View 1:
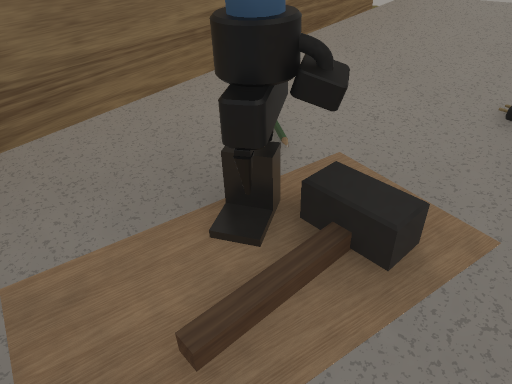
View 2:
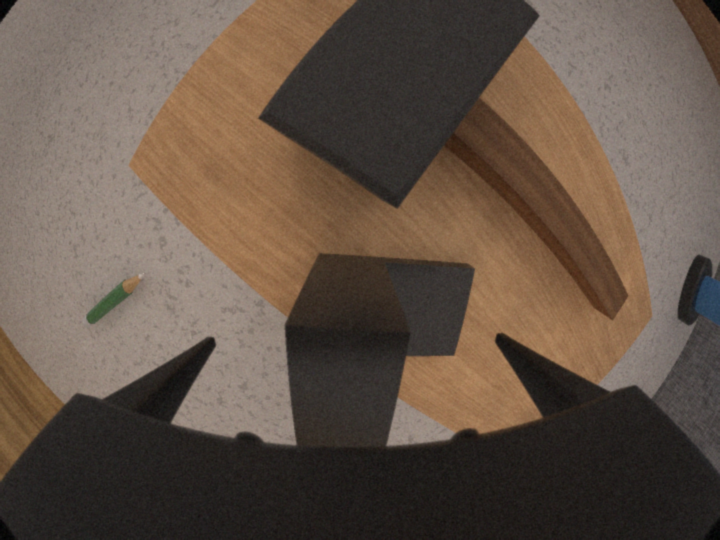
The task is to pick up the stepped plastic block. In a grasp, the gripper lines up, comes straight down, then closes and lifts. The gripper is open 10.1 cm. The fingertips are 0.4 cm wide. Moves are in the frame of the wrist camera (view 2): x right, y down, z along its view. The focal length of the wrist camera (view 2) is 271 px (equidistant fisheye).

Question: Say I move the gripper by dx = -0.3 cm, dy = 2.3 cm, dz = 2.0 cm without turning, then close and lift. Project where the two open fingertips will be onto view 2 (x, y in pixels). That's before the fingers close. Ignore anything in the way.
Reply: (236, 378) and (463, 376)

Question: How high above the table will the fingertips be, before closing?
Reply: 4.2 cm

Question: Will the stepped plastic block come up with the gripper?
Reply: Yes

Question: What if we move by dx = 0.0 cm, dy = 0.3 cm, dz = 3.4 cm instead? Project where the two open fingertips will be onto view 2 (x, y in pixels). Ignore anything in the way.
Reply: (250, 330) and (462, 327)

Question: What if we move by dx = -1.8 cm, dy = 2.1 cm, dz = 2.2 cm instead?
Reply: (210, 370) and (431, 375)

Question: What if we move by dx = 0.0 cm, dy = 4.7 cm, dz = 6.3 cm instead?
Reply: (274, 389) and (440, 387)

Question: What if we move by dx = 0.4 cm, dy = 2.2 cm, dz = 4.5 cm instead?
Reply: (268, 362) and (460, 357)

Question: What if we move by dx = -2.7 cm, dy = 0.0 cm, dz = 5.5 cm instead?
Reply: (222, 314) and (400, 315)

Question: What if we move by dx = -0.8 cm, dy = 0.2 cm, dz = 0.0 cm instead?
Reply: (197, 343) and (475, 343)

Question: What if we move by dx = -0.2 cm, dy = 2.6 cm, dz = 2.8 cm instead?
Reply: (245, 379) and (458, 377)
